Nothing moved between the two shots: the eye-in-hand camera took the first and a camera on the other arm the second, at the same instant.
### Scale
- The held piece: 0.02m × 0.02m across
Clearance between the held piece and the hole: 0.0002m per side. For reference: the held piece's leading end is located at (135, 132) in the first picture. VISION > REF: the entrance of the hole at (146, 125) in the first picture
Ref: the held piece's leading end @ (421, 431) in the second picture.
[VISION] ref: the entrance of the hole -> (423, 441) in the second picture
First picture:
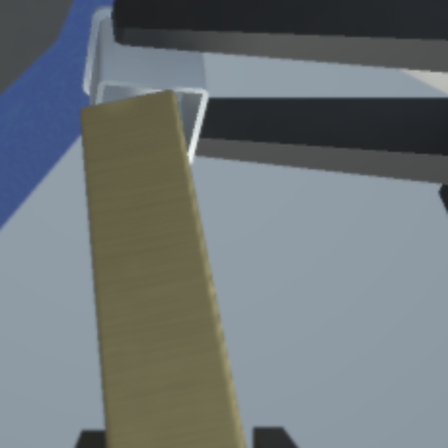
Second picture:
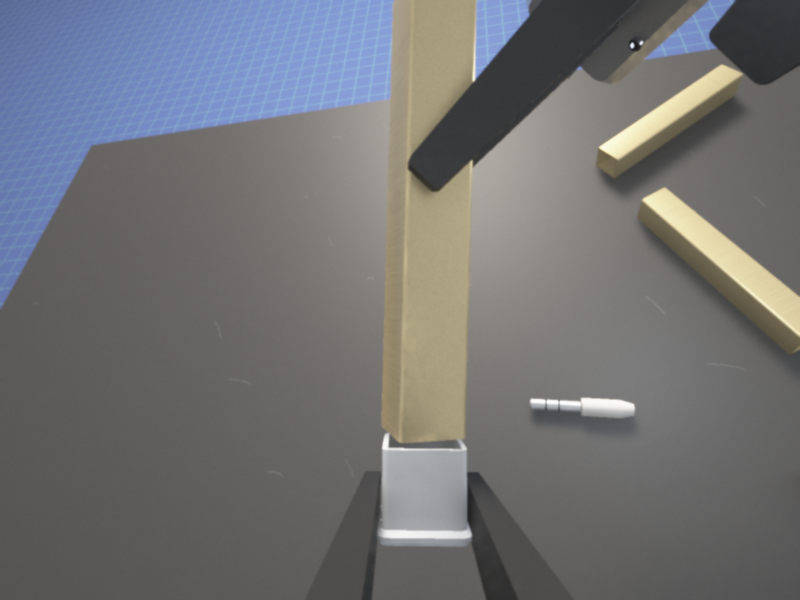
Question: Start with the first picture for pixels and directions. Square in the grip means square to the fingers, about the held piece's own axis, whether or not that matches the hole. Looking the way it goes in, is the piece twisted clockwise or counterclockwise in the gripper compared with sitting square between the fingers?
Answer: It's twisted counterclockwise in the gripper.
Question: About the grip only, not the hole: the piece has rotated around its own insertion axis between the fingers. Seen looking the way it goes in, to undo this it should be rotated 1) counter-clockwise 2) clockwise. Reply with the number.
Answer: 2
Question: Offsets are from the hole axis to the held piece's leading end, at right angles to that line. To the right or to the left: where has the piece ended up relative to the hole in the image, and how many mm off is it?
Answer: To the left, 2.5 mm
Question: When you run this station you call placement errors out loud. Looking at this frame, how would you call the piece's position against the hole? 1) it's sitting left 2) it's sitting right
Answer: 1
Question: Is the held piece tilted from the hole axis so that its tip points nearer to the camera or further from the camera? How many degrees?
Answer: 0°
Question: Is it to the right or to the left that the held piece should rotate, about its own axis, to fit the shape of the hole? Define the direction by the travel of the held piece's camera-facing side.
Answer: right
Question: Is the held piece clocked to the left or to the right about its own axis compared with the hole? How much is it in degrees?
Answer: left, 18°
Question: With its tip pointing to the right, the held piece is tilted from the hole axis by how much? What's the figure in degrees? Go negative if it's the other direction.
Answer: -4
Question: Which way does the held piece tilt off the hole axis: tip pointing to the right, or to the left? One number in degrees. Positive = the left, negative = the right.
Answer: 4
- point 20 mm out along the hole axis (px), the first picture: (149, 195)
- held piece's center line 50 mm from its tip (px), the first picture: (163, 334)
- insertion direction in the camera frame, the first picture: [-0.04, -0.65, 0.76]
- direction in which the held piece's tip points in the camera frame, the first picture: [-0.11, -0.64, 0.76]
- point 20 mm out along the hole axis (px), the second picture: (423, 371)
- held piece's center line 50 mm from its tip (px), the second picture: (426, 263)
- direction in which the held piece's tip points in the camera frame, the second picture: [-0.03, 1.00, 0.00]
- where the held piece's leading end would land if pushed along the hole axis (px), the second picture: (421, 439)
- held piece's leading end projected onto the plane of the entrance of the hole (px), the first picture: (134, 125)
